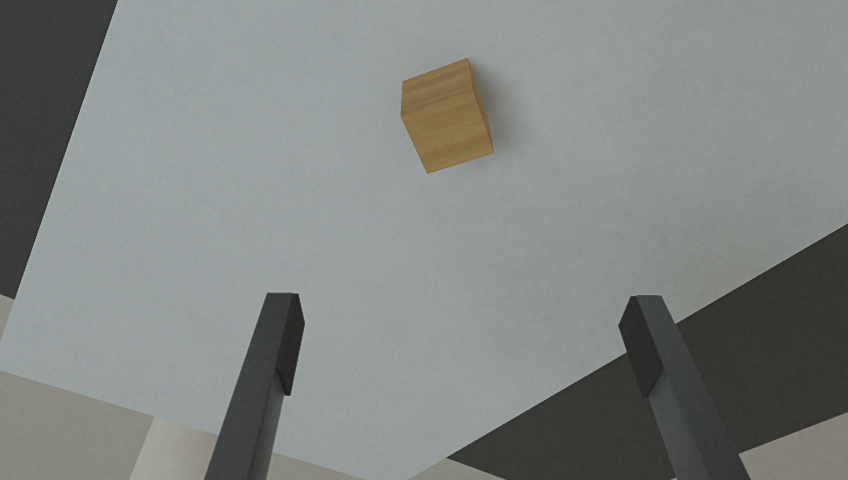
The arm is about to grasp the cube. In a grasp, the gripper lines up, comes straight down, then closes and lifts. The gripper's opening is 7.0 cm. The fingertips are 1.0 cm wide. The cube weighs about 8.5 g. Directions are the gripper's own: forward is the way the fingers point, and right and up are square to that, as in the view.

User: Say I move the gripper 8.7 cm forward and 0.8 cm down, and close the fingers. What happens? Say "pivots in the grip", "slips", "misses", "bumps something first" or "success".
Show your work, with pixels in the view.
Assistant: Open fingertips: [347, 129] and [549, 131]
Their height above the table: 1.5 cm
Way in: clear.
The fingers overlap it by 1.0 cm from their tips.
Width at the pads: 2.8 cm
Once gripped, the pads press on it about 10° from head-on.
Weight: about 8.5 g
Center of mass: [447, 116], 0.5 cm horizontally from the middle of where it's gripped
The pads can hold that.
Answer: success
